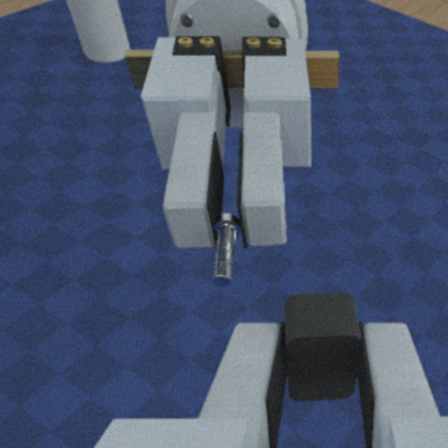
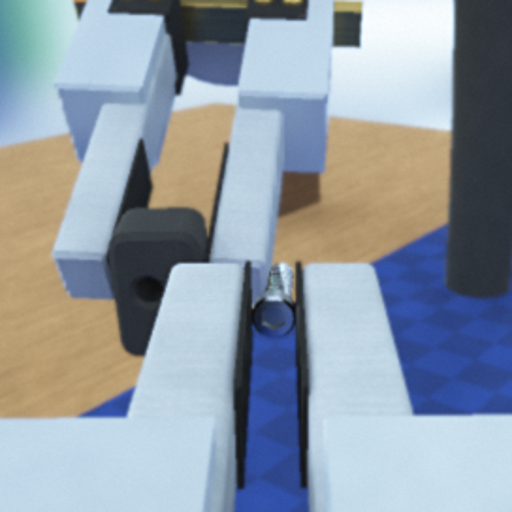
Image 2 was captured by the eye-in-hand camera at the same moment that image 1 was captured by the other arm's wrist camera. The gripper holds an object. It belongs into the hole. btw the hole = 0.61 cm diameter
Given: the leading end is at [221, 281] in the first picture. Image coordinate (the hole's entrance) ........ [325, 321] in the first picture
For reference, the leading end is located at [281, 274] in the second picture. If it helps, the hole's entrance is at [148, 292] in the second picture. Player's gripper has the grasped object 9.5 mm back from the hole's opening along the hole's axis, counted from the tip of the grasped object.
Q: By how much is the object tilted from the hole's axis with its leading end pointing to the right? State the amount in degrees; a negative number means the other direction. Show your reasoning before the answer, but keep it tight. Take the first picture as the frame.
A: Leading end at [221, 281]
20 mm back along its center line: [227, 229]
If it were straight, that would be at [224, 234]
The difference has a component of 3.8 px to the right
At about 3.4 px/mm, that's 3.8 / 3.4 = 1.1 mm
Its rear end leans asin(1.1 / 20) = 3° that way, so its leading end points to the left
Answer: -3

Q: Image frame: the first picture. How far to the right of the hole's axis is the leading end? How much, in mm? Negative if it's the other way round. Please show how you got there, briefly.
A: Leading end at [221, 281], hole at [325, 321]
Gap along the axis ≈ 9.5 mm
Pushed straight in, it lands at [220, 306]
Its miss has a component of 104.6 px to the left
Scale that way ≈ 3.64 px/mm
Offset = 104.6 / 3.64 = 28.7 mm
Answer: -28.7

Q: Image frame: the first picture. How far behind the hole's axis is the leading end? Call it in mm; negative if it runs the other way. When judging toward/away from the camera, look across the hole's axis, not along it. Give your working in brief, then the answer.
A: The first picture: leading end at [221, 281], hole at [325, 321]
The second picture: leading end at [281, 274], hole at [148, 292]
Let g be the gap along the axis, d the offset away from the first picture's camera, and s the offset to the right in the first picture
s ≈ -28.8 mm
In the first picture it looks 14.3 mm out along the axis: 0.76 g - 0.65 d - 0.09 s = 14.3
In the second picture it looks -11.8 mm out along the axis: 0.46 g + 0.81 d + 0.37 s = -11.8
Solving: g = 9.6 mm, d = -6.8 mm
Answer: -6.8

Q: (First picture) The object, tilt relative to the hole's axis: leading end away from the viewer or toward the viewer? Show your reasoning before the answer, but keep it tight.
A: Leading end at [221, 281]
20 mm back along its center line: [227, 229]
If it were straight, that would be at [224, 234]
The difference has a component of 5.5 px toward the viewer
At about 2.72 px/mm, that's 5.5 / 2.72 = 2.0 mm
Its rear end leans asin(2.0 / 20) = 6° that way, so its leading end points away from the viewer
Answer: Away
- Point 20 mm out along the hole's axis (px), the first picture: [320, 273]
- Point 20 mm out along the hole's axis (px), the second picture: [132, 338]
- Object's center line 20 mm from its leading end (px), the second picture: [274, 311]
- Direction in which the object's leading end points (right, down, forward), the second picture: [0.03, -0.38, 0.92]
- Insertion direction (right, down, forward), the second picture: [-0.03, -0.47, 0.88]
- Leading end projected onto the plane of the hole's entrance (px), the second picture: [281, 255]

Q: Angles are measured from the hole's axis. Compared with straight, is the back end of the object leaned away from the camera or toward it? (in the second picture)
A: Toward the camera

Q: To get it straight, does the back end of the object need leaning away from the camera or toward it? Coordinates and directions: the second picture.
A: Away from the camera
